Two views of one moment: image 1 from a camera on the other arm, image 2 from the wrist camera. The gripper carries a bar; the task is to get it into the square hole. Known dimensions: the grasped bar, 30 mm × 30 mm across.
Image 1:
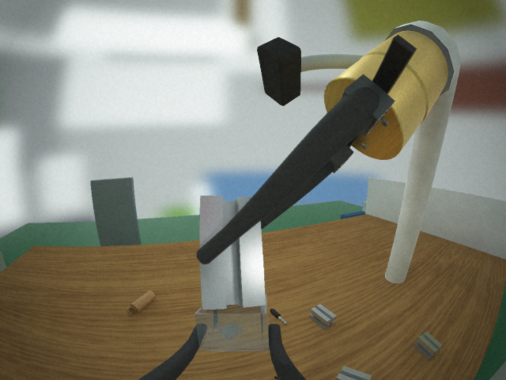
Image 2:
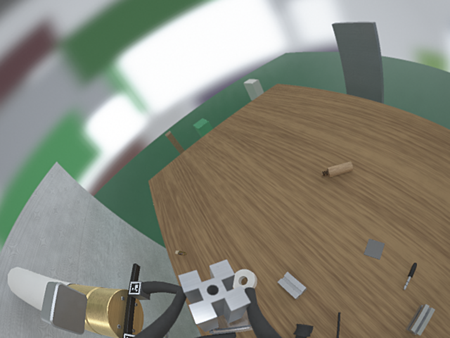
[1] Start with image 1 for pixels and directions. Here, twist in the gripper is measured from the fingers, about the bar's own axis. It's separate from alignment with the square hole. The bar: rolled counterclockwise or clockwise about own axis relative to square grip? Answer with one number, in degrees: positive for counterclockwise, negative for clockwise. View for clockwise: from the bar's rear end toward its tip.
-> 23
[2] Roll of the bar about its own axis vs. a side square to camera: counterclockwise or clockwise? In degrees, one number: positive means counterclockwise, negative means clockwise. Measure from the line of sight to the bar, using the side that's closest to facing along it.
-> 8
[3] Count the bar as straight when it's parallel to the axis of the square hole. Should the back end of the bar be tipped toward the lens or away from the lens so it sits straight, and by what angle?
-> Toward the lens, 7°
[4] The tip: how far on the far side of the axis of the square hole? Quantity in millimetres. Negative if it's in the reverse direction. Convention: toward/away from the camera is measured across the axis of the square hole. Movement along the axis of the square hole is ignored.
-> -11.1
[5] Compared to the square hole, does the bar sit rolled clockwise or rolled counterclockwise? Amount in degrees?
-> counterclockwise, 18 degrees
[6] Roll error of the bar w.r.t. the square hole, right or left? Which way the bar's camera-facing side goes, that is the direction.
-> right
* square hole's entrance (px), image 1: [234, 303]
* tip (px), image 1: [230, 302]
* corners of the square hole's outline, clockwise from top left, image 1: [215, 295], [261, 294], [260, 311], [202, 311]
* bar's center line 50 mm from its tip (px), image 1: [226, 212]
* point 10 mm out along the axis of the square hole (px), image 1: [233, 287]
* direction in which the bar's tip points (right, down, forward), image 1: [0.05, 0.94, -0.33]
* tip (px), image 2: [215, 309]
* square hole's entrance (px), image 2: [230, 309]
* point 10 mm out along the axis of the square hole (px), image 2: [229, 307]
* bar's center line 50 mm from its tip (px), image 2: [213, 292]
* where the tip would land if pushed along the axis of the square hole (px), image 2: [216, 310]
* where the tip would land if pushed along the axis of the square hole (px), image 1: [230, 309]
